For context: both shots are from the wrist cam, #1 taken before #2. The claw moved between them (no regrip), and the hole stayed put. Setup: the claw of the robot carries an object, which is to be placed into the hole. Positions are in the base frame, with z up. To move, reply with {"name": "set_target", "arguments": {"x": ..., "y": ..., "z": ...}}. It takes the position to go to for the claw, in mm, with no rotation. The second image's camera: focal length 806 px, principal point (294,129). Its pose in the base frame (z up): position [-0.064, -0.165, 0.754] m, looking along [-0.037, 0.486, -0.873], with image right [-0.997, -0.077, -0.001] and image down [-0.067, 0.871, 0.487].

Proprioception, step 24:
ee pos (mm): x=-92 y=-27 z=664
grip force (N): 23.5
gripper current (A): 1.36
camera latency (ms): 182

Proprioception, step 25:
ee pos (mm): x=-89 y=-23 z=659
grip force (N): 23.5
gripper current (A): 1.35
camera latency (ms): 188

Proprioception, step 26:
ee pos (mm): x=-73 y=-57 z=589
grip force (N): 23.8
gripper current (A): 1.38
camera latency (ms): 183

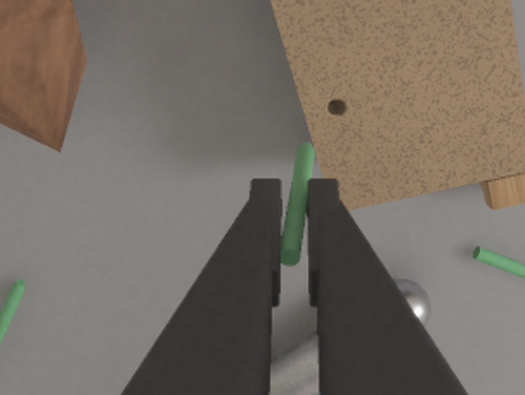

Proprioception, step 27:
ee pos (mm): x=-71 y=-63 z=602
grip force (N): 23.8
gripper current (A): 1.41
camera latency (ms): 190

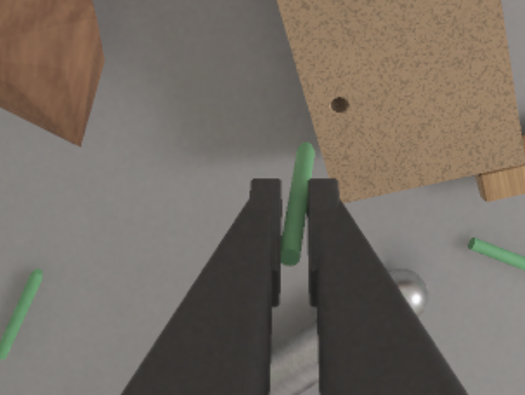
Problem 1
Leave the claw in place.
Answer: {"name": "set_target", "arguments": {"x": -71, "y": -63, "z": 602}}
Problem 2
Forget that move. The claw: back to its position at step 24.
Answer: {"name": "set_target", "arguments": {"x": -92, "y": -27, "z": 664}}
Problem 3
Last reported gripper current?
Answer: 1.41 A
